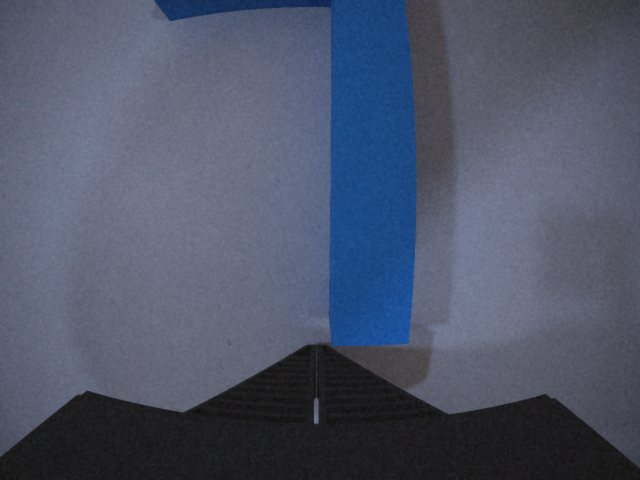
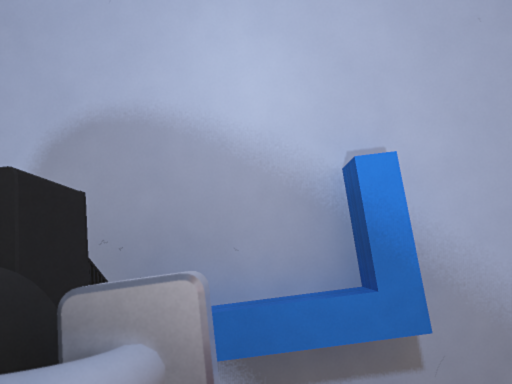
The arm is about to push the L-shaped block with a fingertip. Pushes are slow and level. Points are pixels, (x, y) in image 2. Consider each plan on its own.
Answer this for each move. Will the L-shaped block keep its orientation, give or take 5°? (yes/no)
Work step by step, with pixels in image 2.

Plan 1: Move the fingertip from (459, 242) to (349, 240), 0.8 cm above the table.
Center of mass: (312, 289)
Looking along the push, its line passes 2.9 cm right of the center of mass.
Pushing on the right turns it counterclockwise.
Answer: no

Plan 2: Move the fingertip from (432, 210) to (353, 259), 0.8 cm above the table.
Center of mass: (312, 289)
Looking along the push, its line passes 0.1 cm right of the center of mass.
That leaves almost no lever to turn it.
Answer: yes
